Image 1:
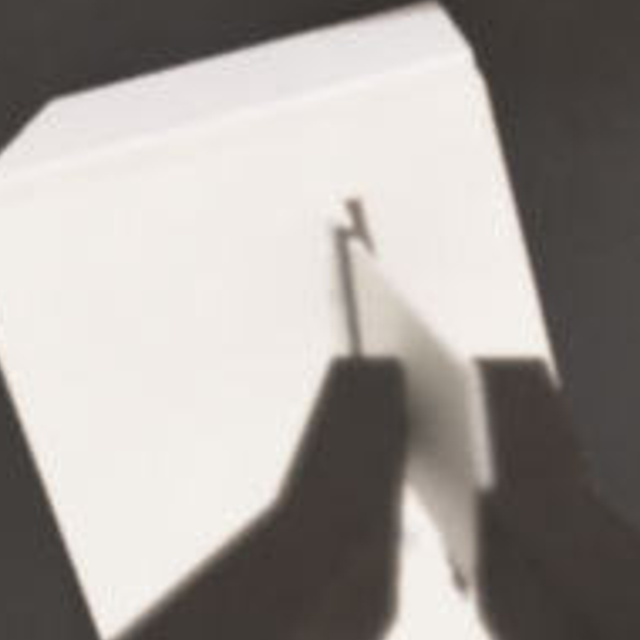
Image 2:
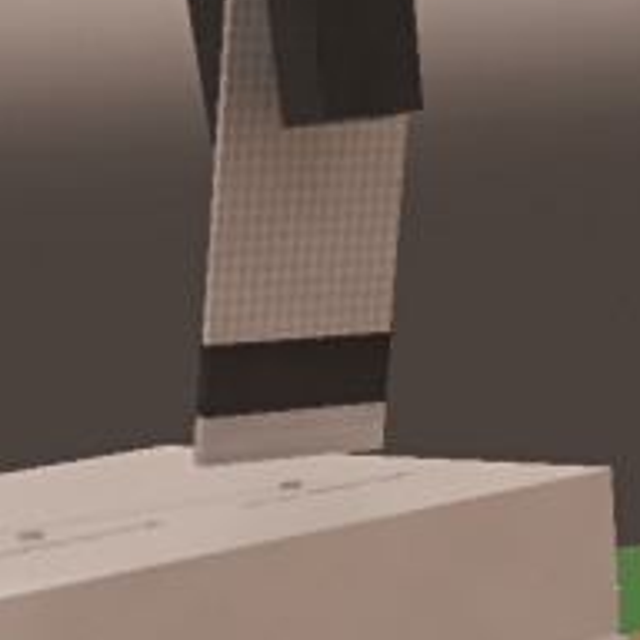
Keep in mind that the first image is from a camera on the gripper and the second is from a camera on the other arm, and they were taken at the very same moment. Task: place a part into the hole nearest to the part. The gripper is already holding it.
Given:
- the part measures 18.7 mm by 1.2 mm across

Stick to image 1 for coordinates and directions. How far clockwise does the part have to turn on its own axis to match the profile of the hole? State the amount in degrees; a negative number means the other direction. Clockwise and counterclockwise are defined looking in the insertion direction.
-8

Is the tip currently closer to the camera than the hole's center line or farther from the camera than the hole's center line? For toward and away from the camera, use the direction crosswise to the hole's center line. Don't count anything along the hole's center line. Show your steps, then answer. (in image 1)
Image 1: tip at [344, 308], hole at [376, 287]
Image 2: tip at [289, 456], hole at [325, 489]
Let g be the gap along the axis, d the offset away from image 1's camera, and s the offset to the right in image 1
s ≈ -3.4 mm
In image 1 it looks 1.6 mm out along the axis: 0.31 g + 0.95 d + 0.04 s = 1.6
In image 2 it looks 2.9 mm out along the axis: 0.99 g - 0.08 d - 0.1 s = 2.9
Solving: g = 2.7 mm, d = 1.0 mm
Answer: Farther

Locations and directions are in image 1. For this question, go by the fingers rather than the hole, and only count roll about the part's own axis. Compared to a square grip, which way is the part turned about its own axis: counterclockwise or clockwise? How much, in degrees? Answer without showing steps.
Counterclockwise, 7 degrees

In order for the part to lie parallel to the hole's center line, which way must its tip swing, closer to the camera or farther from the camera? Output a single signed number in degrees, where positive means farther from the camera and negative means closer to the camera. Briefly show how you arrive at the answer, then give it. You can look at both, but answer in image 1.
Tip at [344, 308]
30 mm back along its center line: [415, 404]
If it were straight, that would be at [351, 429]
The difference has a component of 15.3 px closer to the camera
At about 11.61 px/mm, that's 15.3 / 11.61 = 1.3 mm
Its back end leans asin(1.3 / 30) = 2° that way, so its tip points farther from the camera
Answer: -2

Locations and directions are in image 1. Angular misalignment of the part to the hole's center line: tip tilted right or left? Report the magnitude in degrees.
Left, 10 degrees

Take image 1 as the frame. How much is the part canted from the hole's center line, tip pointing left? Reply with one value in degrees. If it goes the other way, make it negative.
+10

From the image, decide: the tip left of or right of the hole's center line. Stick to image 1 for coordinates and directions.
Left

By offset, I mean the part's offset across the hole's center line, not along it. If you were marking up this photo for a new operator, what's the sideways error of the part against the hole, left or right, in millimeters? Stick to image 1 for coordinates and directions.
Left, 3.4 mm

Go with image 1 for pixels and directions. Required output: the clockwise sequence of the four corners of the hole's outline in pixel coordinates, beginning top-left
[344, 201], [359, 197], [408, 370], [393, 374]

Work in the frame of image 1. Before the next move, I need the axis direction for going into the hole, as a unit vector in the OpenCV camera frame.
[-0.08, -0.27, 0.96]

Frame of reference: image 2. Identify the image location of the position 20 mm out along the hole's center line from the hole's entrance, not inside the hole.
[309, 243]

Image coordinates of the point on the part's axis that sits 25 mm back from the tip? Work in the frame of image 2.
[312, 152]

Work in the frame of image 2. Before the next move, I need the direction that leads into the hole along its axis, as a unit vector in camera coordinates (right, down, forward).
[0.06, 0.99, 0.12]

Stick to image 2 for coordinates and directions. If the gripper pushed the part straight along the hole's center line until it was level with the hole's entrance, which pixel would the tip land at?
[291, 488]

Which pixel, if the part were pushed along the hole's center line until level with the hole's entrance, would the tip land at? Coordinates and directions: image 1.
[343, 300]

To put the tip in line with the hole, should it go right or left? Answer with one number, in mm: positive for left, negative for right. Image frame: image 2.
-2.8

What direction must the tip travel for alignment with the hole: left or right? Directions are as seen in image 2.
Right
